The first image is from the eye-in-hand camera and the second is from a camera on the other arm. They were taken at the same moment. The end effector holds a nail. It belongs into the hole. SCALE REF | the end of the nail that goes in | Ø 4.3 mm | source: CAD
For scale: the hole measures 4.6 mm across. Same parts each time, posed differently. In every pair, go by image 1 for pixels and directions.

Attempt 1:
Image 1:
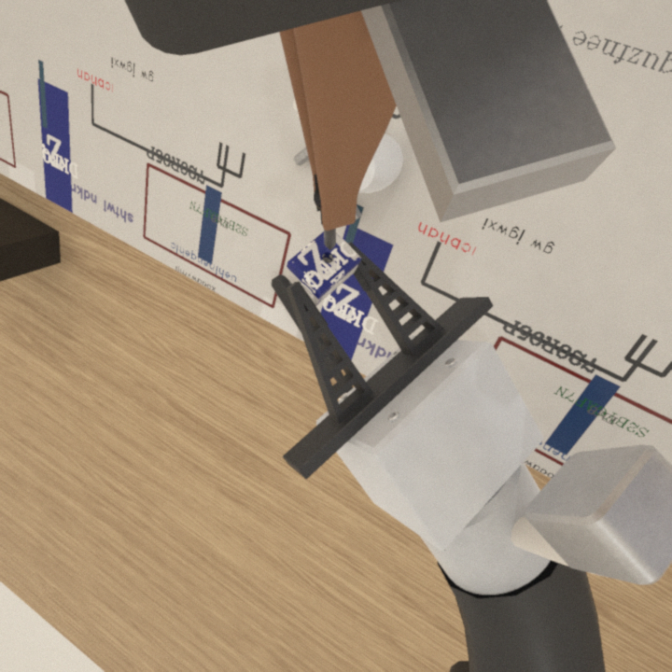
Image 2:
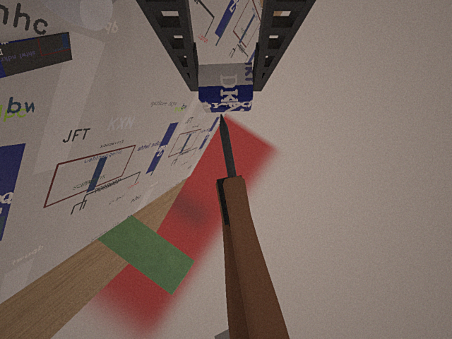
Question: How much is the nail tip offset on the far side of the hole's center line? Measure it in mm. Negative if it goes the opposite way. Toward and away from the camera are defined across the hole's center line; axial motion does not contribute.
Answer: 1.7
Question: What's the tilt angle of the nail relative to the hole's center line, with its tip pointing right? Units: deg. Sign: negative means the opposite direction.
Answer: 8
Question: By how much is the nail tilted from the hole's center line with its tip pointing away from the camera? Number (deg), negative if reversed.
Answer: 6
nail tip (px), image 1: [330, 249]

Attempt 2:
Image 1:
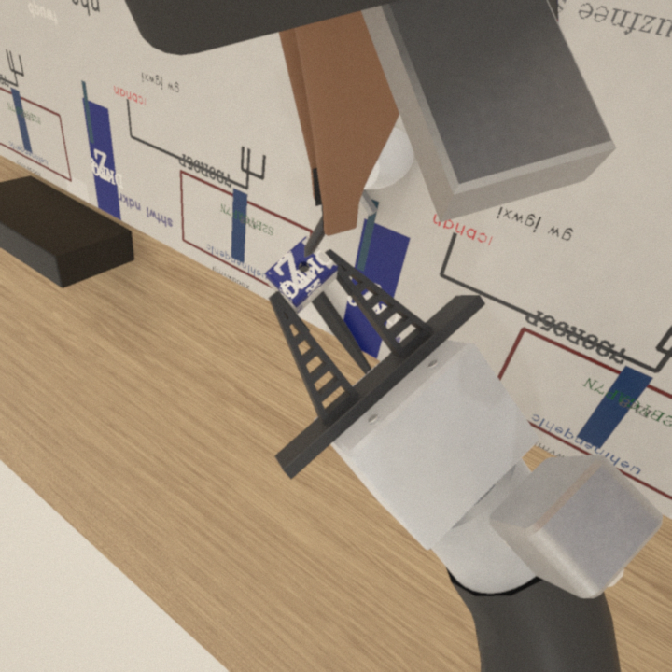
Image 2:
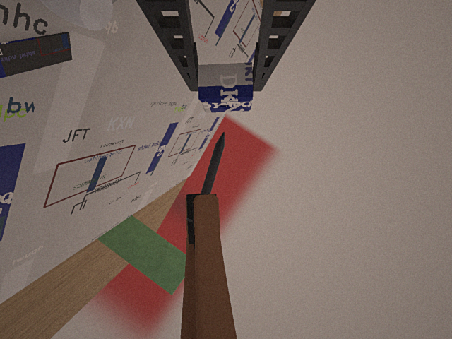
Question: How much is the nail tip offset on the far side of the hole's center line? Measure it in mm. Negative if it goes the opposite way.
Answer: -0.8
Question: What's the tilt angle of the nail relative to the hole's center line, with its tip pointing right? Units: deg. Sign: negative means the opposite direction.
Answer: -18
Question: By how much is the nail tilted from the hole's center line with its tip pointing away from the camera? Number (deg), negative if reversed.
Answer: -5
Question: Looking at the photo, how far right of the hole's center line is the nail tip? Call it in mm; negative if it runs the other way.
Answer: 0.8
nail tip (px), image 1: [305, 256]
